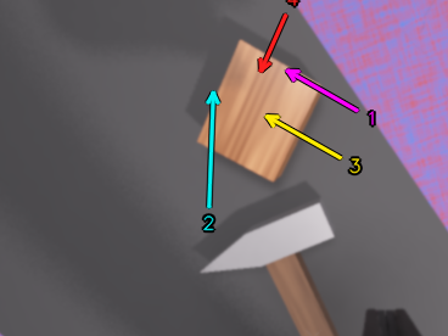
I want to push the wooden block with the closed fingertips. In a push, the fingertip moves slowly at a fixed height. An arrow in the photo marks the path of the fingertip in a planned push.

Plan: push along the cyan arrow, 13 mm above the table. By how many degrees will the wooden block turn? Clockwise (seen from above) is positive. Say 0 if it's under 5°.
41
